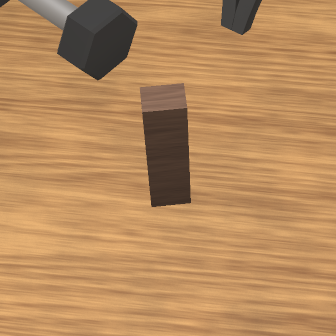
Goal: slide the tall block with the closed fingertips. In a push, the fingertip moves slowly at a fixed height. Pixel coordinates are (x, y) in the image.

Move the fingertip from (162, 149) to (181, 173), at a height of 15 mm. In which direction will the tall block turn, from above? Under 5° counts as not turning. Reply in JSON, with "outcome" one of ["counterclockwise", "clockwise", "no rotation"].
{"outcome": "clockwise"}
